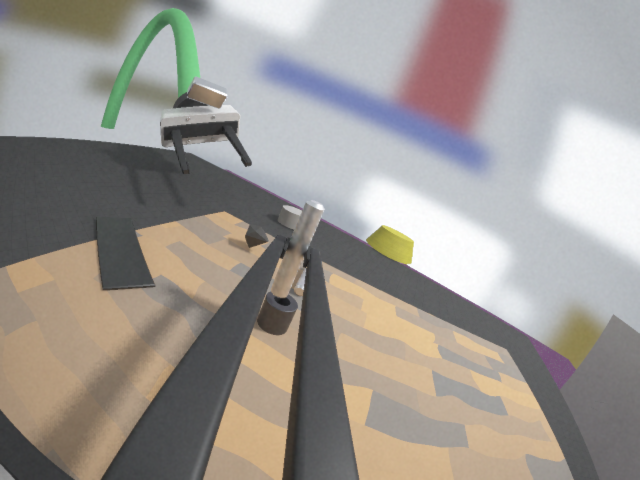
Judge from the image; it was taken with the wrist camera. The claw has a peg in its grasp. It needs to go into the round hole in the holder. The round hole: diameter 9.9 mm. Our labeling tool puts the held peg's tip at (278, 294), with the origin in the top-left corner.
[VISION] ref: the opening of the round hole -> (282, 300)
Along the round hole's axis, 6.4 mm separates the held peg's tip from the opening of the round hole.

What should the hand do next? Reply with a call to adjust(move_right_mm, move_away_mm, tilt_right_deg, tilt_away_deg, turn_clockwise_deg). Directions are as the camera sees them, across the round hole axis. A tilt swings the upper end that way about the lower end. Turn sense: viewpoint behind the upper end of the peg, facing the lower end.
adjust(3.3, 6.2, 0, 0, 0)
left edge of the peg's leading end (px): (272, 292)
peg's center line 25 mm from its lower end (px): (294, 254)
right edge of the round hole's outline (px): (290, 303)
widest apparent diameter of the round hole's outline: 17 px
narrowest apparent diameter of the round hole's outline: 9 px
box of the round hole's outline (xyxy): [274, 295, 290, 306]
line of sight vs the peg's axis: 59 degrees
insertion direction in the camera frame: [-0.39, 0.88, 0.28]
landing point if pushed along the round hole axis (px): (274, 303)
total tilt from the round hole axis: 0 degrees
